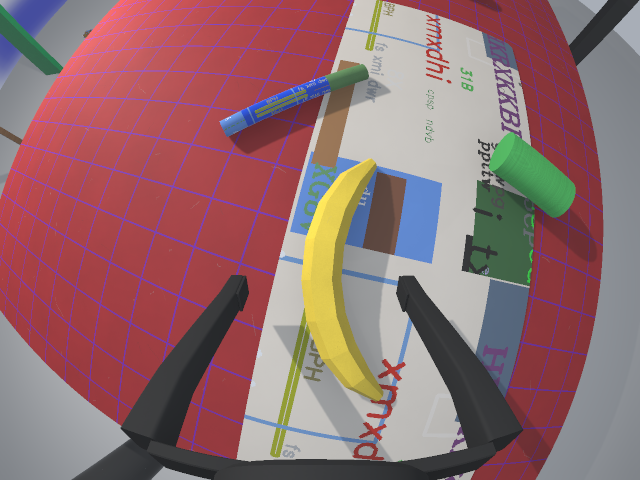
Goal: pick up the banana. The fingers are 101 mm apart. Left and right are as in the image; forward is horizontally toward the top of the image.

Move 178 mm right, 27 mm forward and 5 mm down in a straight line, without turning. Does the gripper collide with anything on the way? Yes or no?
Yes
